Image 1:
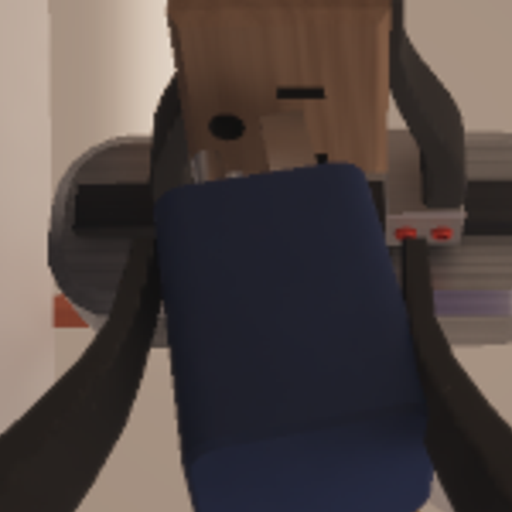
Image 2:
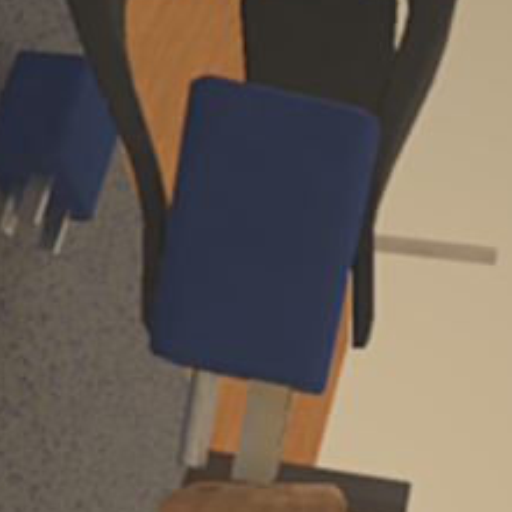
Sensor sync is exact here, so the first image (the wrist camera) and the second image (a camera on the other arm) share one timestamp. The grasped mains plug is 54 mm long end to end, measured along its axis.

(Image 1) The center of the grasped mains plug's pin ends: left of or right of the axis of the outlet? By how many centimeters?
0.2 cm left
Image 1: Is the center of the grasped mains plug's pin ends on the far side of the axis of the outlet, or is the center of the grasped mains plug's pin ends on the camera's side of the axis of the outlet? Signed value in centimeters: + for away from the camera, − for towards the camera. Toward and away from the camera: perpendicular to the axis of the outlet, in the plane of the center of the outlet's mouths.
+0.3
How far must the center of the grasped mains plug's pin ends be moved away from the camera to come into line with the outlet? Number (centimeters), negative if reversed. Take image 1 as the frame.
-0.3
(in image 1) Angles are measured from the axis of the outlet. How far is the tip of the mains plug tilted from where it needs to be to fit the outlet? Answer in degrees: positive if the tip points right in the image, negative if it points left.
-11.8°
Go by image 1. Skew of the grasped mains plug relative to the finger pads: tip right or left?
left
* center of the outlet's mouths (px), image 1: [267, 127]
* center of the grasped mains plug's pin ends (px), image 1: [248, 152]
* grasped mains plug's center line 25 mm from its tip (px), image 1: [275, 285]
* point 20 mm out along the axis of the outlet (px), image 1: [259, 229]
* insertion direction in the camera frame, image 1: [0.00, -0.72, 0.69]
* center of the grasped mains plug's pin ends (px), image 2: [224, 474]
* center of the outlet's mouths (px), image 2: [242, 488]
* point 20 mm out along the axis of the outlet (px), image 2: [241, 368]
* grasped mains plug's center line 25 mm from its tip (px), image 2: [252, 321]
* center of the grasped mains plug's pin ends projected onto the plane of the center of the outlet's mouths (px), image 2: [224, 489]
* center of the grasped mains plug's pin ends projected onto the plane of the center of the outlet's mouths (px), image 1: [249, 140]
